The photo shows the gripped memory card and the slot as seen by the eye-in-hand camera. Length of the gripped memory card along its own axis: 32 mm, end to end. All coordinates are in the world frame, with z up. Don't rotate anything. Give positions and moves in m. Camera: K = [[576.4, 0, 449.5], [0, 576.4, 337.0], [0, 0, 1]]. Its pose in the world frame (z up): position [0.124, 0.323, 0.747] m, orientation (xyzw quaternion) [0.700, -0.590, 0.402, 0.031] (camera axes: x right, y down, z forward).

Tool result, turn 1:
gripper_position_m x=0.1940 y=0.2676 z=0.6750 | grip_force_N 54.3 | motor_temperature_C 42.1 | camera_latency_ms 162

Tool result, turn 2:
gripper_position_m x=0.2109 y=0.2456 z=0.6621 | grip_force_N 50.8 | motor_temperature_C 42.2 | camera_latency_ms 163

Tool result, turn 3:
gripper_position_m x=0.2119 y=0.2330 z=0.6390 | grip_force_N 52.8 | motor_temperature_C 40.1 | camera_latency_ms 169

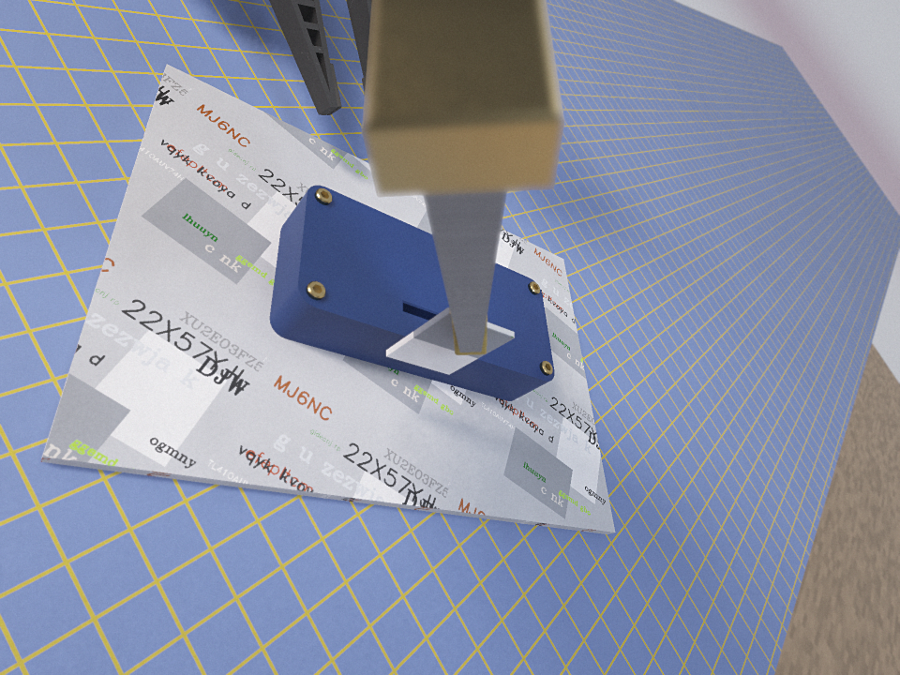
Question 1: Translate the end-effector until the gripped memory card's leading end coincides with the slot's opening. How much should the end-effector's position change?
x=0.0226 y=-0.0086 z=-0.0031
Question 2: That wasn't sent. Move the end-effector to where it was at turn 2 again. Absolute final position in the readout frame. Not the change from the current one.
x=0.2109 y=0.2456 z=0.6621
